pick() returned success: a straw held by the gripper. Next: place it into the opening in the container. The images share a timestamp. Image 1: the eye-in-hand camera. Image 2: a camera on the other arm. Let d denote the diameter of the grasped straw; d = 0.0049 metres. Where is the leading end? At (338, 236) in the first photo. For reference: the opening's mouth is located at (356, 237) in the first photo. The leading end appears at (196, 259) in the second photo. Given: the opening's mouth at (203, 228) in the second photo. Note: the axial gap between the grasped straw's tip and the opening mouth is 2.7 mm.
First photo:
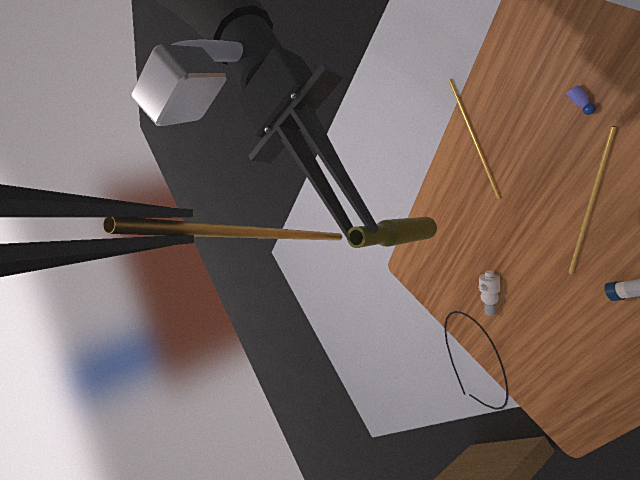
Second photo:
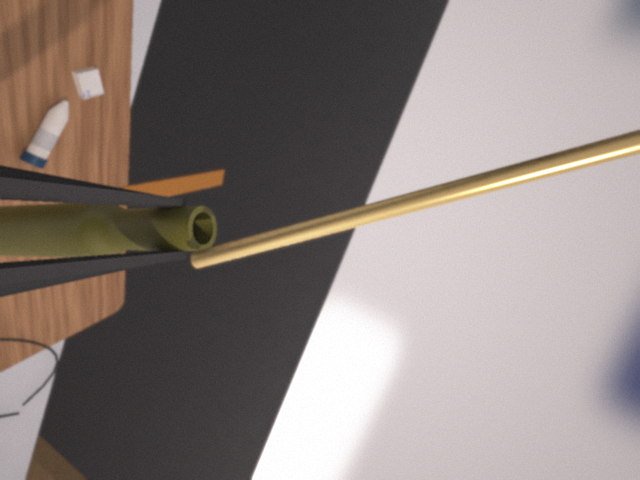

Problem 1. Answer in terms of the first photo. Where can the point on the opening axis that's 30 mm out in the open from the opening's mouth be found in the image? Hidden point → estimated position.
(328, 241)
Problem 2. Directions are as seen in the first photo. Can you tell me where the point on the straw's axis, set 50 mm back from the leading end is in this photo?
(305, 235)
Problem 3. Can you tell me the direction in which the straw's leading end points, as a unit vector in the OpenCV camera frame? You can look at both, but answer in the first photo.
[0.42, 0.04, 0.91]
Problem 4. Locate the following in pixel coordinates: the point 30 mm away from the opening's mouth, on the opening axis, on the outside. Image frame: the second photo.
(291, 227)
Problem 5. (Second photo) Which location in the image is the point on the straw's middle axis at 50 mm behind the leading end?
(360, 216)
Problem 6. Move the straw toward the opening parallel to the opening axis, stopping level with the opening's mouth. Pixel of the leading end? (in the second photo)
(188, 259)
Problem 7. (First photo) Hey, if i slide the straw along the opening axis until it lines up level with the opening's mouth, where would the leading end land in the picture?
(341, 236)
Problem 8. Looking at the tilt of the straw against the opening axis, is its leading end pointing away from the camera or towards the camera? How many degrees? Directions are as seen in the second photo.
towards, 3°
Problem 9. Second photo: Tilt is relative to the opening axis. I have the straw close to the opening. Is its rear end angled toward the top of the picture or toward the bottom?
Top
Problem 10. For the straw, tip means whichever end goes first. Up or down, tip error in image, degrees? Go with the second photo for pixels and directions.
Down 14°
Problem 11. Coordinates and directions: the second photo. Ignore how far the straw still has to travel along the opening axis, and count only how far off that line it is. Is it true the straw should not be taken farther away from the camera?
No
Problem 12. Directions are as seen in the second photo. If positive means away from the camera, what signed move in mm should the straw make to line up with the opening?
+6.4 mm
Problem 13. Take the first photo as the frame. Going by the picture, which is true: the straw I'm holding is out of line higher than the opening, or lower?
higher
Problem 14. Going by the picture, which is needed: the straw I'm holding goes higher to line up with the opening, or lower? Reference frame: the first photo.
lower
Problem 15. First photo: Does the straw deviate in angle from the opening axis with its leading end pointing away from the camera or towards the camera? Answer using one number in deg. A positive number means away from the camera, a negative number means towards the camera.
+14
